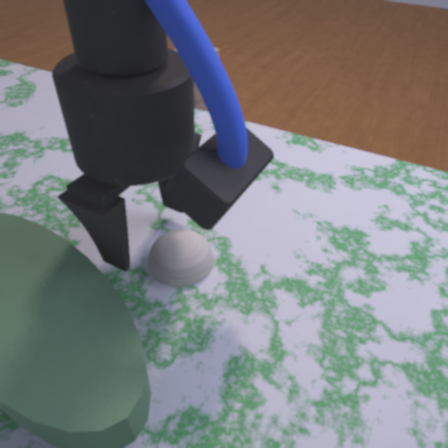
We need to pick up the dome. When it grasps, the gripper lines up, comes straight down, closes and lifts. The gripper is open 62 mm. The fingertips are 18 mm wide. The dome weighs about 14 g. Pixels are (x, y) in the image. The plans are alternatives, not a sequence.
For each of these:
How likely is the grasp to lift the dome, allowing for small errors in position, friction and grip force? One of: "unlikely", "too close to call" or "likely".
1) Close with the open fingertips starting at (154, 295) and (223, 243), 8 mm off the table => too close to call
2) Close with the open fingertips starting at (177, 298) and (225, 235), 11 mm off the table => unlikely
